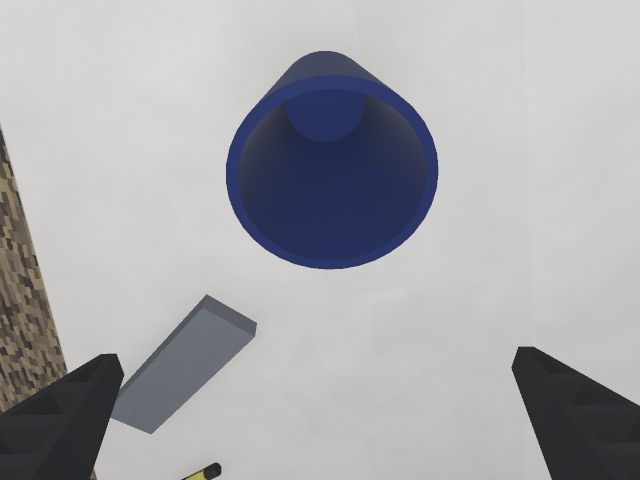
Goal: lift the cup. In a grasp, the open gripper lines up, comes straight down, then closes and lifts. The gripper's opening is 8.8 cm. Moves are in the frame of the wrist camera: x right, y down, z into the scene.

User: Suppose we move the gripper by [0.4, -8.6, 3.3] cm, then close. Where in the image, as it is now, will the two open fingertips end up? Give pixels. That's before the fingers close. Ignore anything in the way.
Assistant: [186, 44] and [479, 41]

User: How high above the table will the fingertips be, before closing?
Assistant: 6.3 cm

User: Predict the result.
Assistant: It slips out as the fingers close.
